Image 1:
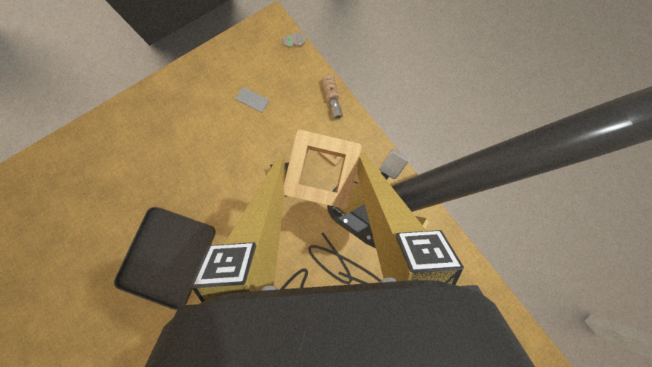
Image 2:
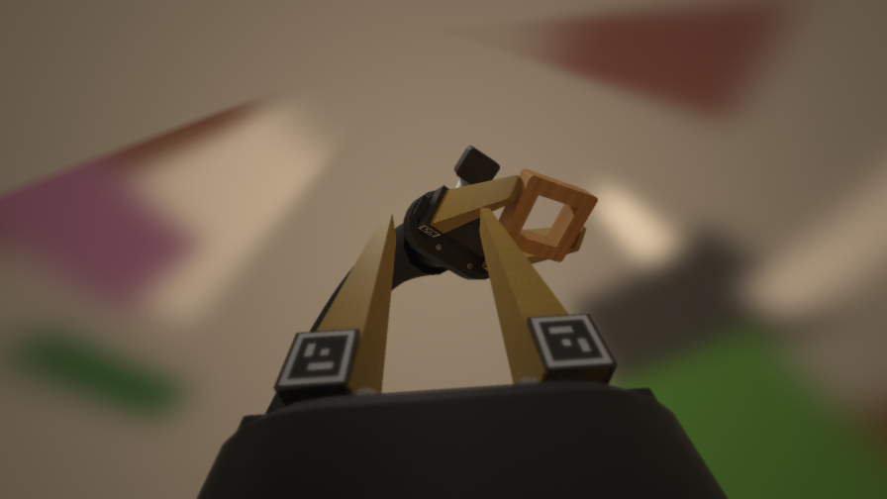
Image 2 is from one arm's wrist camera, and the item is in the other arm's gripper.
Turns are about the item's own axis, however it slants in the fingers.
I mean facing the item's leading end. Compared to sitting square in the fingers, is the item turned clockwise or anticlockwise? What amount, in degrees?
anticlockwise, 16°
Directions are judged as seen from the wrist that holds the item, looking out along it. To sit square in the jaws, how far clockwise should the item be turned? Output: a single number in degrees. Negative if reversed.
-16
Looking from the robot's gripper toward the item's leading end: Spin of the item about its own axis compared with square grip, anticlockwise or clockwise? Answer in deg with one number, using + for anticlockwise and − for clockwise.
-16
